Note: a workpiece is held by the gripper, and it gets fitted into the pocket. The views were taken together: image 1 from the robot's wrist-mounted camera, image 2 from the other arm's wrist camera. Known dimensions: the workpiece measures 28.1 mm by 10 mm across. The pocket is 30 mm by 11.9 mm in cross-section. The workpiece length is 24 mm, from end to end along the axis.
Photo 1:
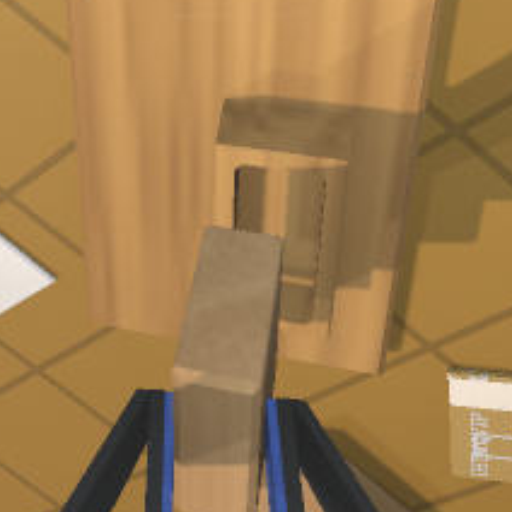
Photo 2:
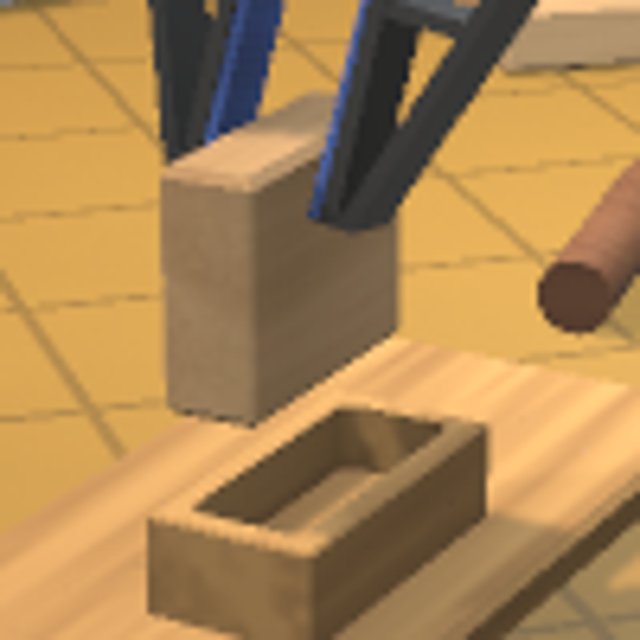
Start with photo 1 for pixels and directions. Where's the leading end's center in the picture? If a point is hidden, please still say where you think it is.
(242,299)
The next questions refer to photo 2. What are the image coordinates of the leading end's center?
(286,374)
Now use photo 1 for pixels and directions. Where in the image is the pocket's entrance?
(275,248)
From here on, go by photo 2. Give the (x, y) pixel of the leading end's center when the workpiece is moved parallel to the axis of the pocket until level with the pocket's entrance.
(286,463)
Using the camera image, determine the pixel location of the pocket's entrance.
(323,466)
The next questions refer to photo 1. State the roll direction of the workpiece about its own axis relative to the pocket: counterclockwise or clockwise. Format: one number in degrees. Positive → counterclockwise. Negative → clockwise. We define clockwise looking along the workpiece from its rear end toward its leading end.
0
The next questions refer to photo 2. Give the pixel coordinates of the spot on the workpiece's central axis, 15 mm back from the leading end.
(283,222)
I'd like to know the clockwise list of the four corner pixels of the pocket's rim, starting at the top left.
(186,509), (344,402), (452,426), (299,537)
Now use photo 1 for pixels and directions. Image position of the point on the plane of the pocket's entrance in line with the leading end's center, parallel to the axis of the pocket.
(249,249)
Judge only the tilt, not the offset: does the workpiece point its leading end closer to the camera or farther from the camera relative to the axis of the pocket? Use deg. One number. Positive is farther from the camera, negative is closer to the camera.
0
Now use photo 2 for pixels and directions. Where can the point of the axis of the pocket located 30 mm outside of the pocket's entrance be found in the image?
(325,164)
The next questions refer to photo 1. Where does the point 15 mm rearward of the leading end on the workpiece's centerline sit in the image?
(225,393)
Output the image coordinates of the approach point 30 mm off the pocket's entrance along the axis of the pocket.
(251,438)
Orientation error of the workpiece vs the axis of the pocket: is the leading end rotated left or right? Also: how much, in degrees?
1° right
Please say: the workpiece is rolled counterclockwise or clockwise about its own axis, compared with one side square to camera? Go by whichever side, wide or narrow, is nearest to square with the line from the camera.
counterclockwise
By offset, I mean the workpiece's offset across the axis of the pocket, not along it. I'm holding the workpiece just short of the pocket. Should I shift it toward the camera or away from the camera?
I should shift it toward the camera.
